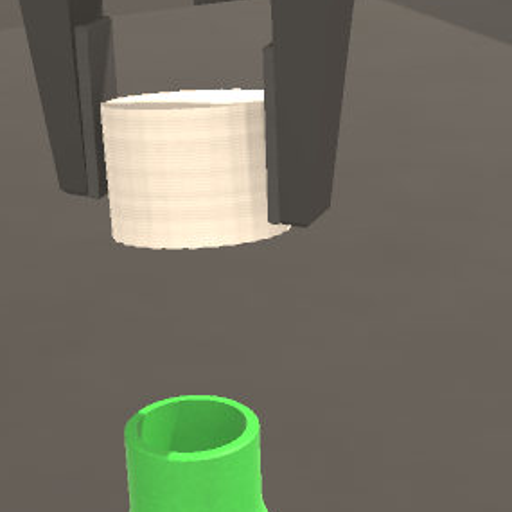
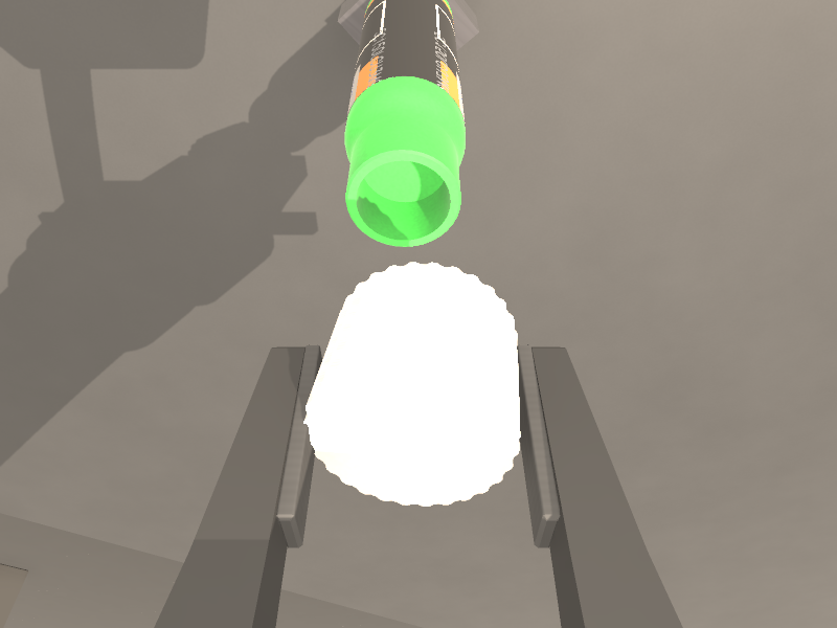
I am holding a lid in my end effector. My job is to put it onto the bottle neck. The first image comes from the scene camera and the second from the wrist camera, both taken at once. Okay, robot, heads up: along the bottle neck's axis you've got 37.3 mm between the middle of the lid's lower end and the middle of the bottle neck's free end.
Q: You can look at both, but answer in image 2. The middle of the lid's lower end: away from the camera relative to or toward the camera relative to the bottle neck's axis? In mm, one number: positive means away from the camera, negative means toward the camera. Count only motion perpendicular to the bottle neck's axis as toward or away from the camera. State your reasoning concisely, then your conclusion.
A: Image 2: leading end at (426, 339), bottle neck at (403, 202)
Image 1: leading end at (202, 230), bottle neck at (192, 425)
Let g be the gap along the axis, d the offset away from image 2's camera, and s the offset to the right in image 2
s ≈ 4.3 mm
In image 2 it looks 21.4 mm out along the axis: 0.56 g + 0.82 d - 0.02 s = 21.4
In image 1 it looks 31.5 mm out along the axis: 0.88 g - 0.42 d - 0.23 s = 31.5
Solving: g = 37.3 mm, d = 0.7 mm
Answer: +0.7
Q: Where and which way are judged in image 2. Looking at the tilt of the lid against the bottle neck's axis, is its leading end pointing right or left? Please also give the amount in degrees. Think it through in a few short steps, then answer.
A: Leading end at (426, 339)
20 mm back along its center line: (411, 430)
If it were straight, that would be at (427, 445)
The difference has a component of 16.3 px left
At about 7.35 px/mm, that's 16.3 / 7.35 = 2.2 mm
Its tail end leans asin(2.2 / 20) = 6° that way, so its leading end points right
Answer: 6° right
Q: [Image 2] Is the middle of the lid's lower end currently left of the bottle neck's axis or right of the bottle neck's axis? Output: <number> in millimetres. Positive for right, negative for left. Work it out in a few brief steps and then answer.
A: Leading end at (426, 339), bottle neck at (403, 202)
Gap along the axis ≈ 37.3 mm
Pushed straight on, it lands at (424, 205)
Its miss has a component of 21.4 px right
Scale that way ≈ 4.93 px/mm
Offset = 21.4 / 4.93 = 4.3 mm
Answer: +4.3
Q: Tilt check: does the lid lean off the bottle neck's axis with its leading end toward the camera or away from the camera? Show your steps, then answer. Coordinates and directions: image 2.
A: If it were straight, the lid would be seen about 47° from end-on
It's seen about 38° from end-on
Its tail end leans 47 - 38 = 9° toward the camera, so its leading end points away from the camera
Answer: Away
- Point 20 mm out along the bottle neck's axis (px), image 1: (186, 321)
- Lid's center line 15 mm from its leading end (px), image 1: (195, 138)
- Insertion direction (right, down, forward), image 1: [-0.02, 0.90, 0.43]
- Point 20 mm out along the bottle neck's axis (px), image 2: (401, 266)
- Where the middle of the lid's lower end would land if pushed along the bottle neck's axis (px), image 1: (213, 430)
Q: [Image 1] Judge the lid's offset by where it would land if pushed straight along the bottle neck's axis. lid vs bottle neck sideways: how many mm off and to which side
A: 3.5 mm, right
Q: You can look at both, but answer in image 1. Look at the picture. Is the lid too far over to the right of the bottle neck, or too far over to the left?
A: right
